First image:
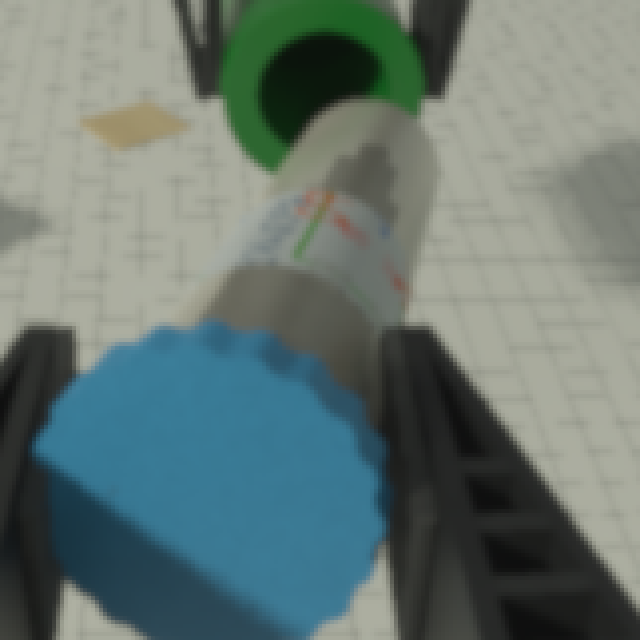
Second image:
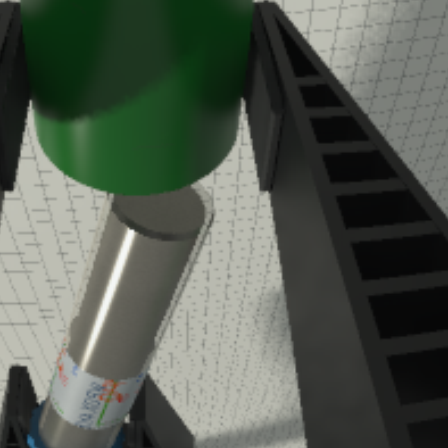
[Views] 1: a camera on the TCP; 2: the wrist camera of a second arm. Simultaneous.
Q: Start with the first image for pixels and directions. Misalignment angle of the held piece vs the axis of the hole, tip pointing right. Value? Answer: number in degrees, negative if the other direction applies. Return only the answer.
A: 10
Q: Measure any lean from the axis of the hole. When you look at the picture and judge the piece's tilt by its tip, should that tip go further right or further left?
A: The tip should go further left.
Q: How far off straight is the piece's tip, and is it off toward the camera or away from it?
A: 11°, away from the camera
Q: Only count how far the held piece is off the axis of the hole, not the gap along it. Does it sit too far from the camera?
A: Yes.
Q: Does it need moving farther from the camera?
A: No.
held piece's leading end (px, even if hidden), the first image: (368, 170)
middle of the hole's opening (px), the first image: (323, 94)
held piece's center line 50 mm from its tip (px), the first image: (317, 278)
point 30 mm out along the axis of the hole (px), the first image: (337, 163)
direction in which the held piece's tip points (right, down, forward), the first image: [0.24, -0.22, 0.95]
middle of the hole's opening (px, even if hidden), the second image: (136, 117)
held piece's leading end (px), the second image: (162, 197)
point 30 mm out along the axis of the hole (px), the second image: (136, 220)
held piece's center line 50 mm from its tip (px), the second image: (111, 338)
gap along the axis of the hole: 26.0 mm
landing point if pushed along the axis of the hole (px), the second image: (166, 106)
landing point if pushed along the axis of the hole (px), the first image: (353, 110)
